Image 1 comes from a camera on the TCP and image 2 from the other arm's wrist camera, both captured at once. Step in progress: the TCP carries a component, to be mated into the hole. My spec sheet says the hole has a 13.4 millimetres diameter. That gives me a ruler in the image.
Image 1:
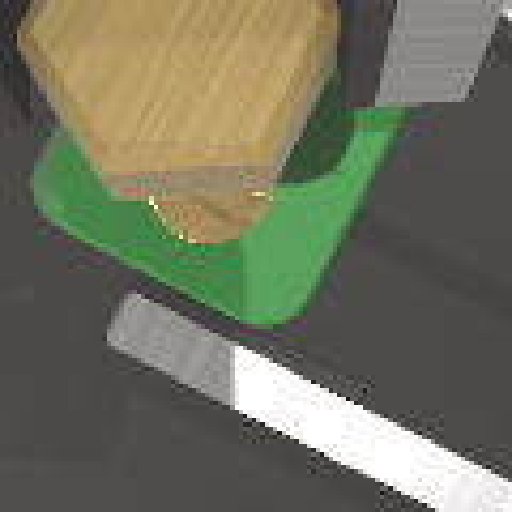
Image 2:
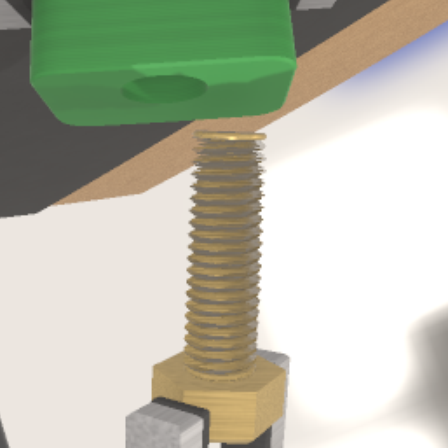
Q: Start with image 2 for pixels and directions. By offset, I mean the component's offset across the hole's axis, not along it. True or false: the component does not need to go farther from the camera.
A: True

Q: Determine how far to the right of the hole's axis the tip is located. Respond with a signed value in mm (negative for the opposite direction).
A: 9.7

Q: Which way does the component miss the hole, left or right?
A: right

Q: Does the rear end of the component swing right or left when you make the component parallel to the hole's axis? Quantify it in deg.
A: 6° right

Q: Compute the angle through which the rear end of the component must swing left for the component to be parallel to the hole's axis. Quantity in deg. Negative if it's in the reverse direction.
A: -6

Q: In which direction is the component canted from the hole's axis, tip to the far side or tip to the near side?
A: Near side

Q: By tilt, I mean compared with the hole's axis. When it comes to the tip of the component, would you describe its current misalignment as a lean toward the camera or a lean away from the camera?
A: Toward
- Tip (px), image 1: (209, 182)
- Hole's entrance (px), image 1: (288, 117)
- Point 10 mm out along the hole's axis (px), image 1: (311, 114)
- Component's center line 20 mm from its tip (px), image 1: (198, 130)
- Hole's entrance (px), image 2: (164, 90)
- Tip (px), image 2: (230, 132)
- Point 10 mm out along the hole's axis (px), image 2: (167, 154)
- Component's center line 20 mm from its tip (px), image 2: (224, 258)
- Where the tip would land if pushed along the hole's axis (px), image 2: (227, 95)
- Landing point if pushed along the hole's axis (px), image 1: (199, 181)
